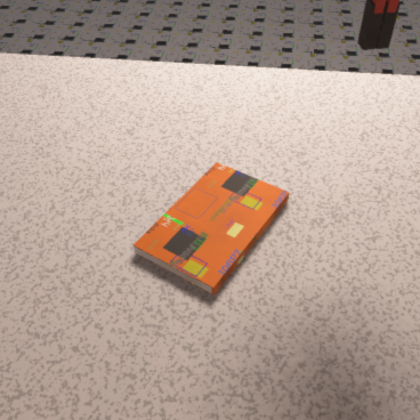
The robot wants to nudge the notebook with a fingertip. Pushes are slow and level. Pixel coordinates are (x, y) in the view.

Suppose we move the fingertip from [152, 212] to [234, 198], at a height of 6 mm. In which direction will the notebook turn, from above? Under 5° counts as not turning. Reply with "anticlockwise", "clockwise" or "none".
clockwise
